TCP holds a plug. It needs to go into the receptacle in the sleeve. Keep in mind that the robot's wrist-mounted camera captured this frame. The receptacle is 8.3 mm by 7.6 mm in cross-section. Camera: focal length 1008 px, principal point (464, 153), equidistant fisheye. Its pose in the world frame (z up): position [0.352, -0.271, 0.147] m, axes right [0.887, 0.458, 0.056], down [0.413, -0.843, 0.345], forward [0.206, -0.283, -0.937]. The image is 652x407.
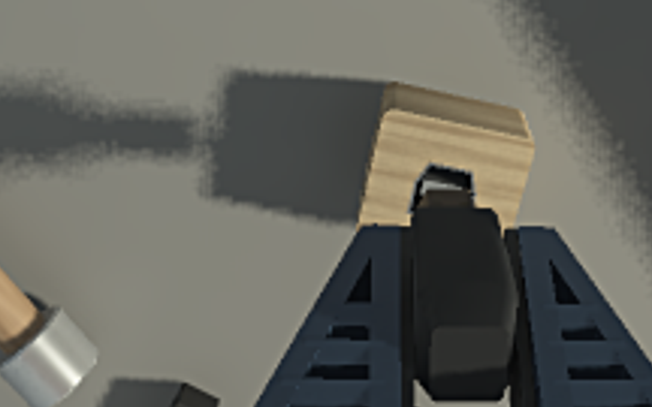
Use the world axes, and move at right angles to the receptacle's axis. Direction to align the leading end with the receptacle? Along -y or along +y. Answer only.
-y
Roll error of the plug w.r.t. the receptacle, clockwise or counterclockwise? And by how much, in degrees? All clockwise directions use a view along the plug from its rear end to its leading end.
11.1° counterclockwise
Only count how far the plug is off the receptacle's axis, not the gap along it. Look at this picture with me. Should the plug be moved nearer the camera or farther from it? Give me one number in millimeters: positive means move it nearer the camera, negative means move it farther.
-1 mm
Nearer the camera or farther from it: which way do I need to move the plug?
Farther from it.
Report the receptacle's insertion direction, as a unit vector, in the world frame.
[0.00, 0.00, -1.00]
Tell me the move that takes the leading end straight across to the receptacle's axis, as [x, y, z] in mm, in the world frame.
[0.4, -0.9, 0.0]
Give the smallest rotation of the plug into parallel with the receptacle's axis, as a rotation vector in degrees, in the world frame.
[0, -1, 0]
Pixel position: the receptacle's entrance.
(444, 193)
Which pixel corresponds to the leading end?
(447, 212)
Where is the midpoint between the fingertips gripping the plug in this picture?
(456, 249)
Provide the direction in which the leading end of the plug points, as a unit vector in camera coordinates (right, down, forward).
[-0.07, -0.35, 0.93]
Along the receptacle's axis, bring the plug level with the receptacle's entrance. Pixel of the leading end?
(444, 187)
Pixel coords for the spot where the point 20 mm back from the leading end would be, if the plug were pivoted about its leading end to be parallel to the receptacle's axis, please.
(454, 281)
